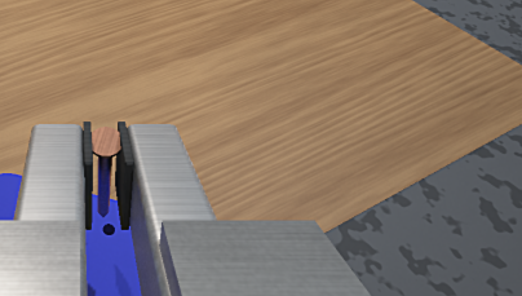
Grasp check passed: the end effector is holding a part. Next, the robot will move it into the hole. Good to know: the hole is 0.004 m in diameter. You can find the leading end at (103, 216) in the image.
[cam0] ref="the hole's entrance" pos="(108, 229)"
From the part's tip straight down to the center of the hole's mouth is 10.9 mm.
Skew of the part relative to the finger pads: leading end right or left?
right
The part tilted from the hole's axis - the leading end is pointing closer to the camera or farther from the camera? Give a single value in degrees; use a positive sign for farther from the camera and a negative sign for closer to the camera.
+5
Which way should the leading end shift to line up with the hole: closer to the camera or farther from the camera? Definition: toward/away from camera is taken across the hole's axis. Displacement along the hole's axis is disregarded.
farther
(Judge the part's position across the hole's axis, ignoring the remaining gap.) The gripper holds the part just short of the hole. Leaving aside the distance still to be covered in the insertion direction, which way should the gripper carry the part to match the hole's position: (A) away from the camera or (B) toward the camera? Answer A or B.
A
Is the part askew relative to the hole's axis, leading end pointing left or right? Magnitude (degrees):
right, 1°
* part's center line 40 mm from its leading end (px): (105, 148)
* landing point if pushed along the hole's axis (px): (101, 232)
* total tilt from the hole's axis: 5°
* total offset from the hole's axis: 3 mm
